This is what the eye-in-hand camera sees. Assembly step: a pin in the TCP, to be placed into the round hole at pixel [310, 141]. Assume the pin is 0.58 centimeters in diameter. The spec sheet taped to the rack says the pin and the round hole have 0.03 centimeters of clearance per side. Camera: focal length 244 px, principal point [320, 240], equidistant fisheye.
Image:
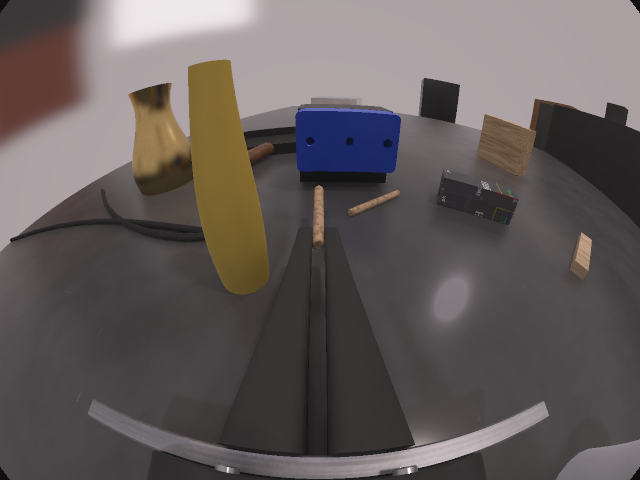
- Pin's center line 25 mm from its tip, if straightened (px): [318, 206]
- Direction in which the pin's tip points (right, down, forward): [0.00, -0.59, 0.81]
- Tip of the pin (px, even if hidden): [318, 189]

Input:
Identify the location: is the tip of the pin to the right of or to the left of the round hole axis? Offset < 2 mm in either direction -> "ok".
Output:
Right

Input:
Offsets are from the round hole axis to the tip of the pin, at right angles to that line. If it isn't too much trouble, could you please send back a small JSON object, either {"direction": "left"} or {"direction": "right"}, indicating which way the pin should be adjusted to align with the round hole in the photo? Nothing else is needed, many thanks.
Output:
{"direction": "left"}
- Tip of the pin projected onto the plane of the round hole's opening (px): [319, 165]

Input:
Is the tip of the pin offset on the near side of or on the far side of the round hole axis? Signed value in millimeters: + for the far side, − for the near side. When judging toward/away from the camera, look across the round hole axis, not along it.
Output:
+21.0
